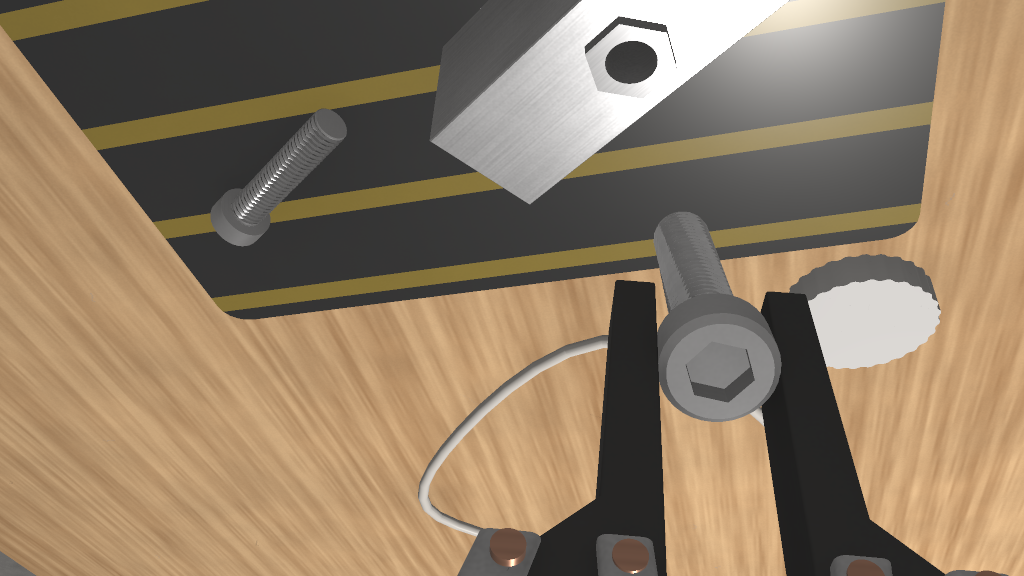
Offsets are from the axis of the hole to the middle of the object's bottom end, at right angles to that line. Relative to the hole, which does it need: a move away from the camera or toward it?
toward
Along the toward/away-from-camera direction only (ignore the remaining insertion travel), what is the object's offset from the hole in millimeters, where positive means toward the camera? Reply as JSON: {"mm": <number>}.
{"mm": -9.2}
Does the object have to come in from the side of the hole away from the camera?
Yes
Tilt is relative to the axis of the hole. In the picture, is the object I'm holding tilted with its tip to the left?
Yes
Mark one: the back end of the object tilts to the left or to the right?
right
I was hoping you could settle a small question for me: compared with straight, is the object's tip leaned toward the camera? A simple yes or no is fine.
No
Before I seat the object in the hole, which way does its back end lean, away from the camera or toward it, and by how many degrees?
Toward the camera, by 28.1 degrees.
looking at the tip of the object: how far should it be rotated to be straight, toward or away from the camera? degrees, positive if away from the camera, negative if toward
-28.1°
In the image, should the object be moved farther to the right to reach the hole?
No
